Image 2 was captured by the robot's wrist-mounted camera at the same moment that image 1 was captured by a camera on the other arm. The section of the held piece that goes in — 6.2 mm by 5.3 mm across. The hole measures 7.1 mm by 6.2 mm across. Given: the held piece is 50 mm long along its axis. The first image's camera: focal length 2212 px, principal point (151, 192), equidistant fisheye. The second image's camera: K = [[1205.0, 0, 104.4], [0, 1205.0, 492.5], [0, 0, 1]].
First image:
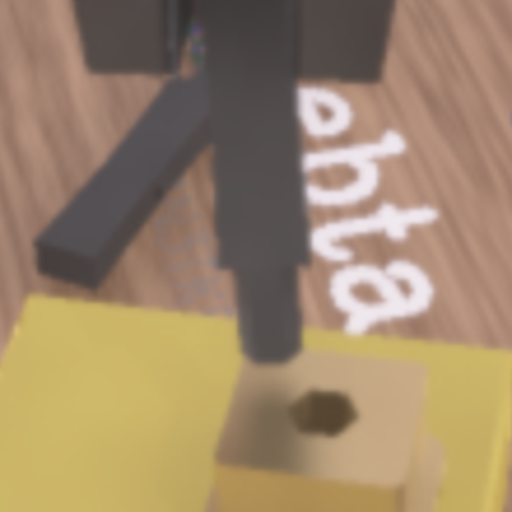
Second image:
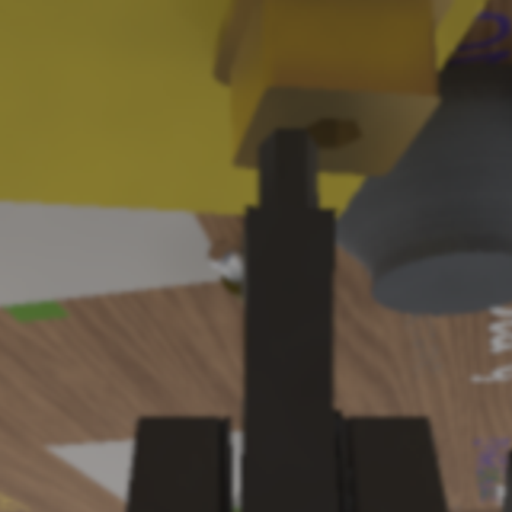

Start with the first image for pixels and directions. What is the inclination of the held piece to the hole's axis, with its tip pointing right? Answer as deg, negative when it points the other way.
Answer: 3
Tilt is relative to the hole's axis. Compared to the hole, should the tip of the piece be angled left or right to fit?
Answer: Left.
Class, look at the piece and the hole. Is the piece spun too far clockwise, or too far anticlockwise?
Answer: anticlockwise
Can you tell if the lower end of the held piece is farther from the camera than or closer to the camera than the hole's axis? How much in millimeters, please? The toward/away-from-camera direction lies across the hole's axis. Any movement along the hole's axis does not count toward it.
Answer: 4.6 mm farther
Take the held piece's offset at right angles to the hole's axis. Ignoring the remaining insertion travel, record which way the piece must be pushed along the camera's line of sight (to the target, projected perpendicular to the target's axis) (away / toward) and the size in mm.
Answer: Toward, 4.6 mm
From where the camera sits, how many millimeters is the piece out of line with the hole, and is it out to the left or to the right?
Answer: 4.8 mm, to the left
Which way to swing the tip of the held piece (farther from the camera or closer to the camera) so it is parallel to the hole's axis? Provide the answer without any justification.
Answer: farther
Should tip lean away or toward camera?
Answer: away
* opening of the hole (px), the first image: (323, 412)
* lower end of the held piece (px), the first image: (271, 352)
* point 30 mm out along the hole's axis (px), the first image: (322, 162)
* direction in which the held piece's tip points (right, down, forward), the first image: [0.08, 0.91, 0.40]
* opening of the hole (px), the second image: (330, 134)
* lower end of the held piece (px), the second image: (288, 145)
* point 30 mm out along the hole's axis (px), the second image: (340, 406)
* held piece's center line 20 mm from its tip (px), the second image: (287, 307)
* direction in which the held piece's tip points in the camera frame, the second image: [0.07, -0.89, 0.44]
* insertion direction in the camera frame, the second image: [0.01, -0.98, 0.22]
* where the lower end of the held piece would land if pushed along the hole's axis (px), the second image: (287, 113)
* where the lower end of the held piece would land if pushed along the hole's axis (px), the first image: (272, 380)
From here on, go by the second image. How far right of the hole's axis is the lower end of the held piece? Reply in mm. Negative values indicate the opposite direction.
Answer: -4.4
